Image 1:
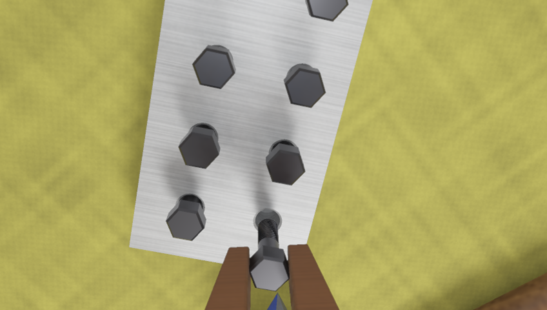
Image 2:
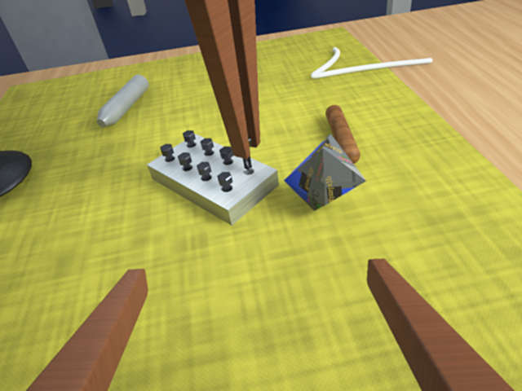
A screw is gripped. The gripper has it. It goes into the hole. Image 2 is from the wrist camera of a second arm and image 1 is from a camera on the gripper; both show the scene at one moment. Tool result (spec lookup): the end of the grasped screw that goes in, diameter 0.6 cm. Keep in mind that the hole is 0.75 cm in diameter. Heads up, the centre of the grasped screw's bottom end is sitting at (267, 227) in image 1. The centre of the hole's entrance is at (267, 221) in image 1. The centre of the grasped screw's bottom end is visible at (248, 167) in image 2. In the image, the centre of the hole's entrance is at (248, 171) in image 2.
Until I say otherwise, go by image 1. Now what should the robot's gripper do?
It's lined up and straight, so guide it straight in.
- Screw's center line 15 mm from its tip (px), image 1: (268, 253)
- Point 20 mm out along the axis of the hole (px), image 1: (269, 256)
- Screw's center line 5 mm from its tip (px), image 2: (247, 162)
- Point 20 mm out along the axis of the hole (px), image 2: (245, 149)
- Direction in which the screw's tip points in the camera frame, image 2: [0.11, 0.75, 0.66]
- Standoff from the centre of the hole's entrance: 0.37 cm
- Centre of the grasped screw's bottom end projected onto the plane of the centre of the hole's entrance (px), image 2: (248, 171)
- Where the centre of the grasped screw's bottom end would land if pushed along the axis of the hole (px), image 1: (267, 221)
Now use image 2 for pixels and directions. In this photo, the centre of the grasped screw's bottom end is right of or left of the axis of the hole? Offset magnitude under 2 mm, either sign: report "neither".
neither
